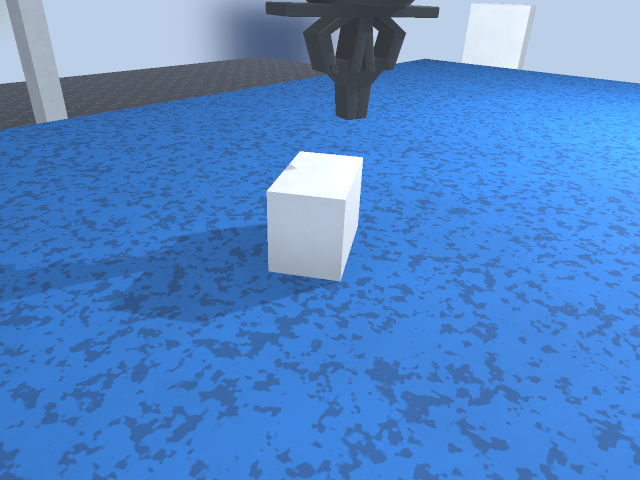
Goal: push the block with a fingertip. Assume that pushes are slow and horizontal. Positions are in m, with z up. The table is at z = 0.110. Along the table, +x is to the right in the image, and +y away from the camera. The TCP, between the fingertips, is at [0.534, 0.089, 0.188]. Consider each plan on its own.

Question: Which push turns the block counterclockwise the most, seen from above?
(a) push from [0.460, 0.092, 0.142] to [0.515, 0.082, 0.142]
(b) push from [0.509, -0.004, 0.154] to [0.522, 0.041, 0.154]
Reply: (b)

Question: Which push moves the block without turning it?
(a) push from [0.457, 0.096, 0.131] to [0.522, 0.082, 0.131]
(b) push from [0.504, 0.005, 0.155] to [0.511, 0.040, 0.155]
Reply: (b)

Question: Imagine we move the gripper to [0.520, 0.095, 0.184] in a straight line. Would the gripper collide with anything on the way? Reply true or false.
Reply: false

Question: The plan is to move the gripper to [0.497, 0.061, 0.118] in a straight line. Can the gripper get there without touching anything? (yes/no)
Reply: no
